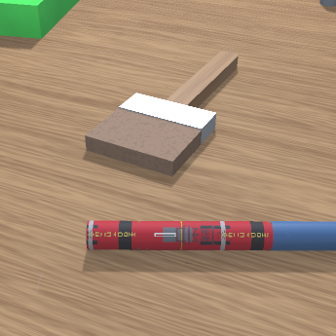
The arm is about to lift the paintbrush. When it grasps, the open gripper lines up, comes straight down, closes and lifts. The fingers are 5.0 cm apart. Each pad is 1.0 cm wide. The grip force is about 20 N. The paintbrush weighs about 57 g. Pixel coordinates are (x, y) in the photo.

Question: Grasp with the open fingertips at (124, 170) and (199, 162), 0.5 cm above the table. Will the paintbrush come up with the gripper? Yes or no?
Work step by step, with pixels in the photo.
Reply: Way in: clear.
The fingers overlap it by 0.7 cm from their tips.
They meet a corner or a slope.
That's too steep for friction to hold.
Answer: No
